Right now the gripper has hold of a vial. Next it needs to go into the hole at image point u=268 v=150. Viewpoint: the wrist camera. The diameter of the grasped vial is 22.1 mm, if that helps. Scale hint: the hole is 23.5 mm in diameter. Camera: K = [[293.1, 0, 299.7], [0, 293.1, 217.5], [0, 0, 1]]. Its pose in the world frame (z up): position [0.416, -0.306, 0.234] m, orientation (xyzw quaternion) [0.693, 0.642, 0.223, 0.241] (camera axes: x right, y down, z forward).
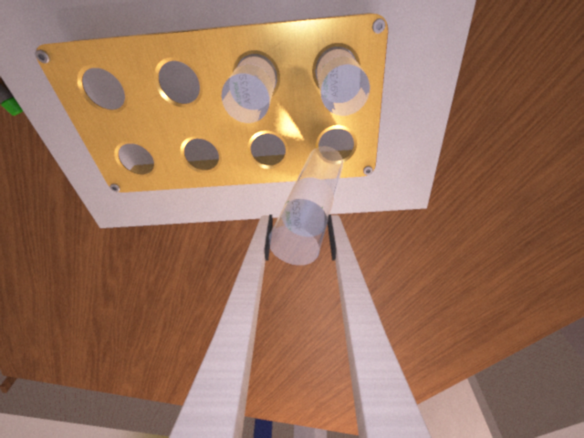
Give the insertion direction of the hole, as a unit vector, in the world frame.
[0.00, 0.00, -1.00]
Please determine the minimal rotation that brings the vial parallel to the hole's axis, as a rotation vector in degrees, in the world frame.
[-14, 1, 0]
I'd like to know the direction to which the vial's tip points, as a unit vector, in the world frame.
[0.02, 0.24, -0.97]
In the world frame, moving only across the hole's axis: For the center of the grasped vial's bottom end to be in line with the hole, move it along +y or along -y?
-y
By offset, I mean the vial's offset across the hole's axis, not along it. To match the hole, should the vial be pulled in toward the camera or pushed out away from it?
Pushed out
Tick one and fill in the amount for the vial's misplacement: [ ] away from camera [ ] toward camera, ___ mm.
Toward camera, 2.6 mm
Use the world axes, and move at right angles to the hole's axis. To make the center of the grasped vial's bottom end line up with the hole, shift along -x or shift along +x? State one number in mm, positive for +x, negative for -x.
-1.6
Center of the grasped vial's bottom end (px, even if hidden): [325, 162]
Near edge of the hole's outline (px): [267, 133]
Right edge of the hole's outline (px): [285, 151]
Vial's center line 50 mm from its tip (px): [307, 209]
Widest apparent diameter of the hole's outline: 36 px
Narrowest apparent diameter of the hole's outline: 32 px
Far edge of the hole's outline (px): [268, 166]
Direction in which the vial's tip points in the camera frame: [0.24, -0.60, 0.76]
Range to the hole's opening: 20.2 cm
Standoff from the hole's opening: 19.0 mm
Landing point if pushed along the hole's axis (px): [323, 148]
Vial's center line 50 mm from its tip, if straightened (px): [332, 211]
